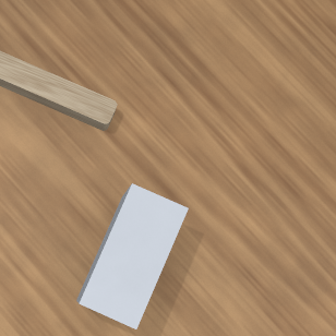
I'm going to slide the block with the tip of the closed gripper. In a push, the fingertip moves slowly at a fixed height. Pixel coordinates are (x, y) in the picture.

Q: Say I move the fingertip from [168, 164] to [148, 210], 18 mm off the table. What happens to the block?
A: It slides along with almost no turn.
